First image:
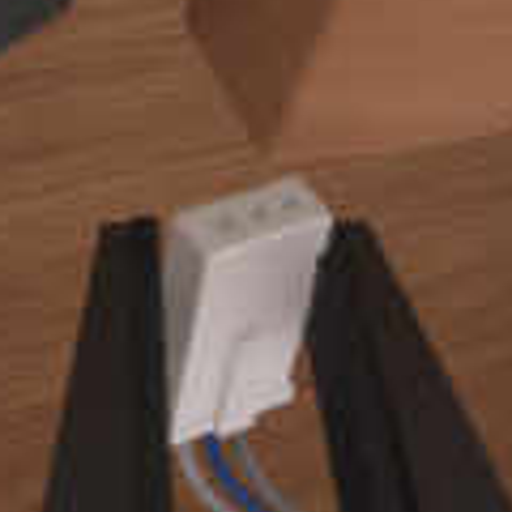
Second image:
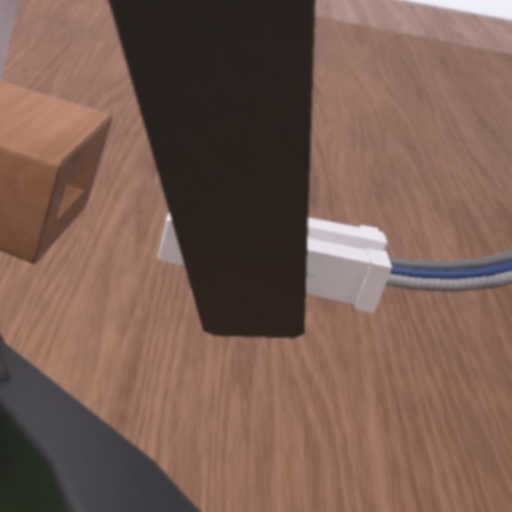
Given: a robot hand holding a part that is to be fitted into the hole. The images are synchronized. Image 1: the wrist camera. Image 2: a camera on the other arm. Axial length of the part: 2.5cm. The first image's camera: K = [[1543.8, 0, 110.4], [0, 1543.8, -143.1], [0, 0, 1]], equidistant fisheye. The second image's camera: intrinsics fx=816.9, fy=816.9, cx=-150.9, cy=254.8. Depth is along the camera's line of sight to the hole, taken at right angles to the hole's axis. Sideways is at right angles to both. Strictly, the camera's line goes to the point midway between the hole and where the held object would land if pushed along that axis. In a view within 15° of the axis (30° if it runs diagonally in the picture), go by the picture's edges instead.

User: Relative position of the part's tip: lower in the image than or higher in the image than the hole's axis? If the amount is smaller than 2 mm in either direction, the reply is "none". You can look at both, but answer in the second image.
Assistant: none

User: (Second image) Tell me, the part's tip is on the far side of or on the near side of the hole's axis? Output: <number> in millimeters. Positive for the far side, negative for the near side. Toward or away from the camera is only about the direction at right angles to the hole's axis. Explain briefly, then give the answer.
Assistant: The second image: tip at (165, 224), hole at (75, 188)
The first image: tip at (254, 213), hole at (348, 75)
Let g be the gap along the axis, d the offset away from the second image's camera, and s the offset downward in the second image
s ≈ 0.6 mm
In the second image it looks 12.7 mm out along the axis: 0.98 g + 0.2 d = 12.7
In the first image it looks 13.3 mm out along the axis: 0.79 g - 0.57 d - 0.2 s = 13.3
Solving: g = 13.8 mm, d = -4.4 mm
Final answer: -4.4

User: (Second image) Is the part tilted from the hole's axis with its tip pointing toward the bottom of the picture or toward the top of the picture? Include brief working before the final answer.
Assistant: Tip at (165, 224)
20 mm back along its center line: (332, 259)
If it were straight, that would be at (326, 280)
The difference has a component of 22.2 px toward the top of the picture
At about 8.17 px/mm, that's 22.2 / 8.17 = 2.7 mm
Its back end leans asin(2.7 / 20) = 8° that way, so its tip points toward the bottom of the picture
Final answer: down

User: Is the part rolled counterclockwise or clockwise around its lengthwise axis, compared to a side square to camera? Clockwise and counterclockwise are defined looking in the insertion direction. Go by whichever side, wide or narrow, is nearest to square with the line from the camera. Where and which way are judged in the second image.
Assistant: counterclockwise

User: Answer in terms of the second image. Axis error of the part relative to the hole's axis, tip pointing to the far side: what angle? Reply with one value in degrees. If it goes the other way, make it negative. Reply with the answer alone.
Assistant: -4

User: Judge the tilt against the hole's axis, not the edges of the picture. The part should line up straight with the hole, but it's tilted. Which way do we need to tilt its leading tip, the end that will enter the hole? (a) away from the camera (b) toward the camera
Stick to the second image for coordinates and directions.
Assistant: a

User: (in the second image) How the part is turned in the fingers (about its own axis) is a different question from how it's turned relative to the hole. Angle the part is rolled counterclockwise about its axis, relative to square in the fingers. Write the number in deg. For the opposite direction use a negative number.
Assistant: -28

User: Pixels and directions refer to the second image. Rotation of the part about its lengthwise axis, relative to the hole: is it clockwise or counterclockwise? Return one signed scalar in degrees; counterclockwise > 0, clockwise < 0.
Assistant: -6
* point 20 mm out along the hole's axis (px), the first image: (268, 243)
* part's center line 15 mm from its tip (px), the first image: (227, 332)
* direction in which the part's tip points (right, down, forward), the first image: [0.09, -0.84, -0.53]
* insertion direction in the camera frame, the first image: [0.24, -0.80, -0.55]
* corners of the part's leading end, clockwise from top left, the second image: (174, 192), (165, 228), (156, 259), (166, 220)
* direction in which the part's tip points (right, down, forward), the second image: [-0.91, -0.23, 0.35]
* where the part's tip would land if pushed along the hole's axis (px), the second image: (68, 190)
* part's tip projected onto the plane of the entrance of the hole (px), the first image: (310, 92)
